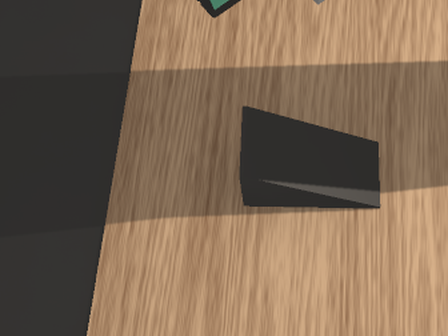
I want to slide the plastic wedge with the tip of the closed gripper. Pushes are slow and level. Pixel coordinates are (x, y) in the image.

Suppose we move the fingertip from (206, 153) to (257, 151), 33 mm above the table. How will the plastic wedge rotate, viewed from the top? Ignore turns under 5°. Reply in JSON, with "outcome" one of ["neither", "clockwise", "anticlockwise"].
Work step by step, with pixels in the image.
In the image, it goes mostly right.
The center of mass is at (292, 163). Projected to the push's height, it's at (293, 151).
The push's line passes through the center of mass.
Pushing right, through the center of mass, slides it with almost no turn.
Answer: {"outcome": "neither"}
